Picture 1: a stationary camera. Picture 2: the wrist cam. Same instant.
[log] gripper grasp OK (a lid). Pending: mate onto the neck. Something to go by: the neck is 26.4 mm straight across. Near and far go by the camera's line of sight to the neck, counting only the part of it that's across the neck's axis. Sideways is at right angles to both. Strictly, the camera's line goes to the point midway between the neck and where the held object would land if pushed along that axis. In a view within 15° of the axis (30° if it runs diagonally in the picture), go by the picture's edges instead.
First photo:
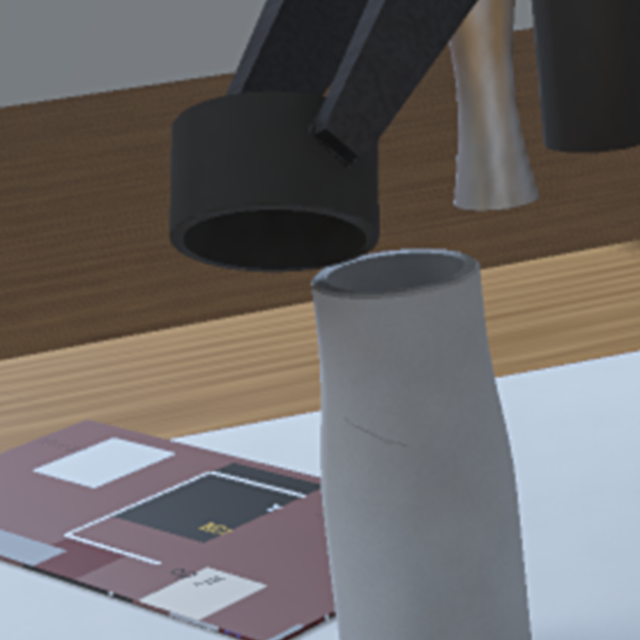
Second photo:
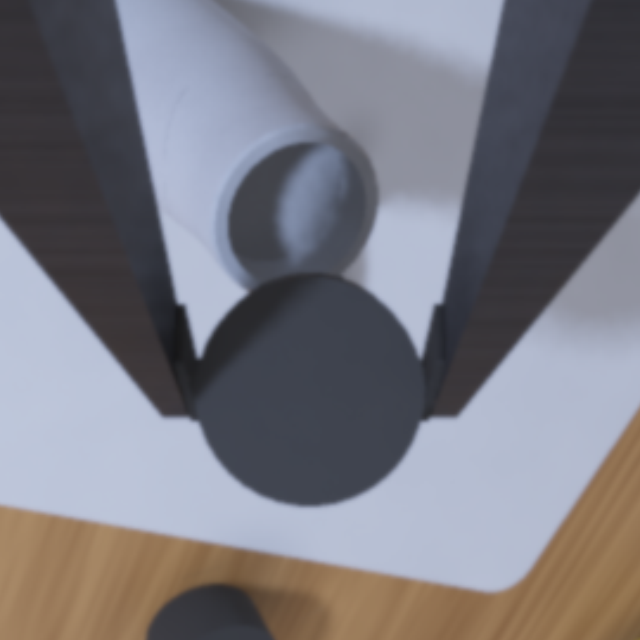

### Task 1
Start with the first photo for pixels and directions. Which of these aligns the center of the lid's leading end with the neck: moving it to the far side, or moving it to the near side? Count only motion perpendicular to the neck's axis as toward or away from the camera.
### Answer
far side
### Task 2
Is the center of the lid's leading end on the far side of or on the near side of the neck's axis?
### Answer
near side
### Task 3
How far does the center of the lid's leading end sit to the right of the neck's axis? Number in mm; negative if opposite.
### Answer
-18
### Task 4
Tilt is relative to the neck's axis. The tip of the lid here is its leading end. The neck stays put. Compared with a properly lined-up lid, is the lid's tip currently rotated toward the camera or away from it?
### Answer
The tip is rotated 33° toward the camera.
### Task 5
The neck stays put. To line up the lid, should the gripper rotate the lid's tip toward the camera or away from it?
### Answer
Rotate the tip 33° away from the camera.
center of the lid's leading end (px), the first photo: (275, 240)
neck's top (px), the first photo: (395, 271)
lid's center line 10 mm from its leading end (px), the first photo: (275, 177)
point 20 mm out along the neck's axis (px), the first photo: (381, 146)
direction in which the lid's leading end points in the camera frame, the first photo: [0.04, 0.94, -0.34]
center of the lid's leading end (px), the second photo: (309, 379)
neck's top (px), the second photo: (297, 216)
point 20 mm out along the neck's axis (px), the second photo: (355, 277)
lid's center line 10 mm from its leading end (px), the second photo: (309, 387)
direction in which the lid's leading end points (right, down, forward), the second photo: [0.00, -0.26, 0.97]
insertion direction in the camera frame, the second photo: [-0.39, -0.60, 0.70]
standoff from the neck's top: 10 mm
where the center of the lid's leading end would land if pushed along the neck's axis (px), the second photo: (284, 347)
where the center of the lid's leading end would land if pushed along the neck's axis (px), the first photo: (282, 304)
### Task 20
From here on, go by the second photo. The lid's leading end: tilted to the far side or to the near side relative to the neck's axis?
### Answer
far side
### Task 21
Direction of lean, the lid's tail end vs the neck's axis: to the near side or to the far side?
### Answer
near side
